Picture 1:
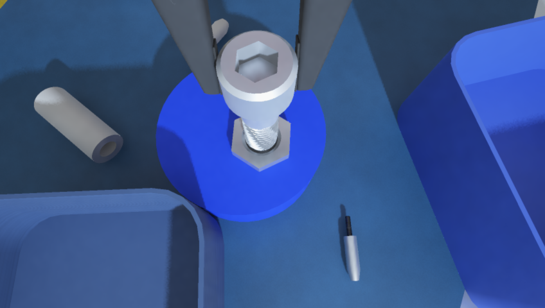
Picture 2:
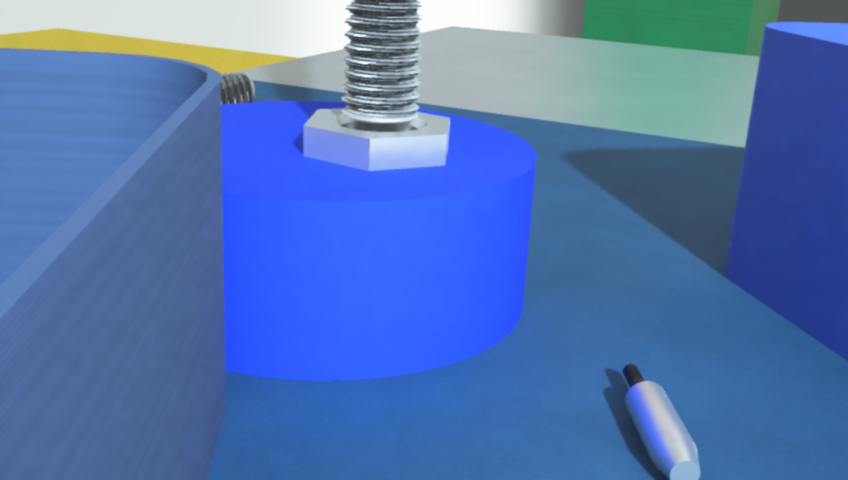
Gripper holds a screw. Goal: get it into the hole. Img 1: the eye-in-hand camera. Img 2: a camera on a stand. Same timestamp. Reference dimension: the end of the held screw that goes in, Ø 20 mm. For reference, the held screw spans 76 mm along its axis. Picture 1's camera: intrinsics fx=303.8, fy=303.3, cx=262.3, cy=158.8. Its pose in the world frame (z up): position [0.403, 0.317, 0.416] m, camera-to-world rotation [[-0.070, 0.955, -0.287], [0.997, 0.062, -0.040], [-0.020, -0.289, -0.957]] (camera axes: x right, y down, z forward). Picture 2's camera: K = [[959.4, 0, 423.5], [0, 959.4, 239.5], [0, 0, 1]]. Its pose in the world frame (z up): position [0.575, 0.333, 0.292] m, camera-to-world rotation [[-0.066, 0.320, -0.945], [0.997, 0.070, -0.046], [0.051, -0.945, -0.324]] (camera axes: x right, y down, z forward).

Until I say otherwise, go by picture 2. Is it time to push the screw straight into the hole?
Yes. It's lined up and straight, so push it straight in.
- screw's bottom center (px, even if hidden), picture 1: [261, 136]
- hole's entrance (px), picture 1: [261, 136]
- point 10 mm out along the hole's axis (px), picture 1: [260, 130]
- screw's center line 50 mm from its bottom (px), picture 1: [258, 96]
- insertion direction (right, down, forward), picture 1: [0.02, 0.29, 0.96]
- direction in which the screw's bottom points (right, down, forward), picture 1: [0.02, 0.29, 0.96]
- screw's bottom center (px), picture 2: [379, 115]
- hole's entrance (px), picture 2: [379, 121]
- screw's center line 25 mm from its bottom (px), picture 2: [383, 15]
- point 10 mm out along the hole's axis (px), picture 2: [380, 82]
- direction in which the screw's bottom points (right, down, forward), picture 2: [-0.05, 0.94, 0.32]
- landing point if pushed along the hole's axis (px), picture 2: [379, 121]
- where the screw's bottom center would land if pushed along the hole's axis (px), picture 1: [261, 136]
